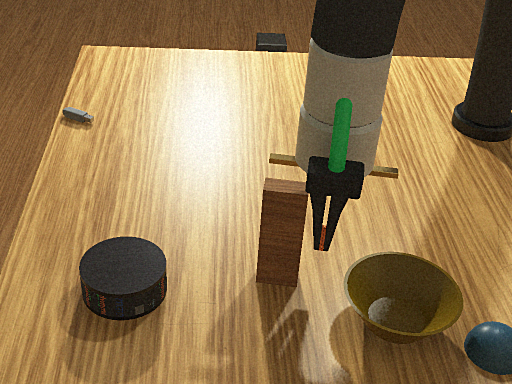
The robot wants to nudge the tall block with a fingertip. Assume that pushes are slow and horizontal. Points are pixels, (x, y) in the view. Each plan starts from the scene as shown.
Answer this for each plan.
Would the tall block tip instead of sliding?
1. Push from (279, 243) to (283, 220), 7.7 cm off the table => Yes
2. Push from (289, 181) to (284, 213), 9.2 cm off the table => Yes
